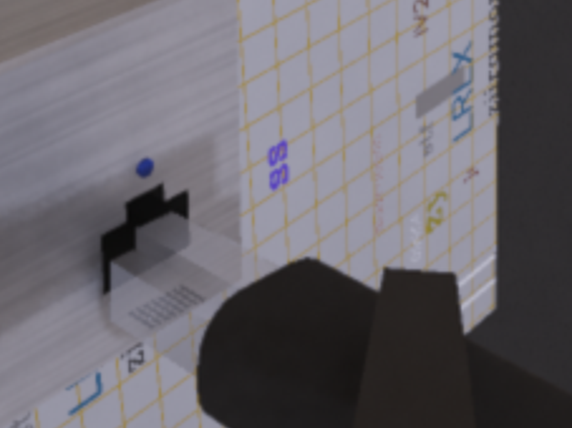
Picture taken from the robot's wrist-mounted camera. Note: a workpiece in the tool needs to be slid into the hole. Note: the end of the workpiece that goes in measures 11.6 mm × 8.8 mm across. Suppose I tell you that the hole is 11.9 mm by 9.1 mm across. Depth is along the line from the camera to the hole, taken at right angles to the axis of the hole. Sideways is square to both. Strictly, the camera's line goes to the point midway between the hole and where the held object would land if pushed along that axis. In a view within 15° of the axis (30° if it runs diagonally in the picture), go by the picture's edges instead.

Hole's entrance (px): (146, 240)
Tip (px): (152, 268)
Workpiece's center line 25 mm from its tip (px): (344, 383)
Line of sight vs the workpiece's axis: 52°
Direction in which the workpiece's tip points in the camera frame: [-0.70, -0.21, 0.68]
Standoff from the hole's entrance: 1 mm
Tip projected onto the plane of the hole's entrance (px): (144, 263)
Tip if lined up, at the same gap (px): (155, 245)
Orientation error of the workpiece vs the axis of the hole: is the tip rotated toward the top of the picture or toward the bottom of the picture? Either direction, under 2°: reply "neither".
neither
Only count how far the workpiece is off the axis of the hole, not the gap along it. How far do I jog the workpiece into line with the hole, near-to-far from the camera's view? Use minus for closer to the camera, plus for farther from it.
-1 mm
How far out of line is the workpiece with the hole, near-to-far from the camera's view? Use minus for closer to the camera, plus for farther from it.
+1 mm
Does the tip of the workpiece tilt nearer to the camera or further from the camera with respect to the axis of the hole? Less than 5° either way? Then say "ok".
ok
